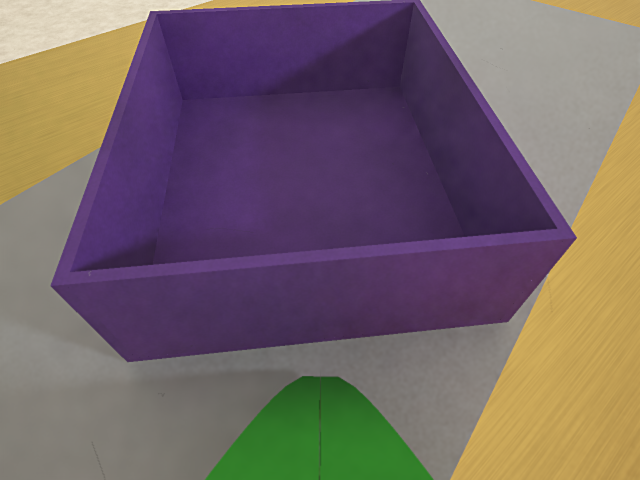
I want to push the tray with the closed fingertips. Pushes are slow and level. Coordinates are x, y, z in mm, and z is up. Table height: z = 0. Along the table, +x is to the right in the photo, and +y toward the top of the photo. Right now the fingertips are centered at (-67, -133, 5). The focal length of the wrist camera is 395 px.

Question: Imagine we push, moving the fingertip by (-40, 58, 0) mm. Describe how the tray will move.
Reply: It slides, and turns clockwise by about 15° (seen from above).
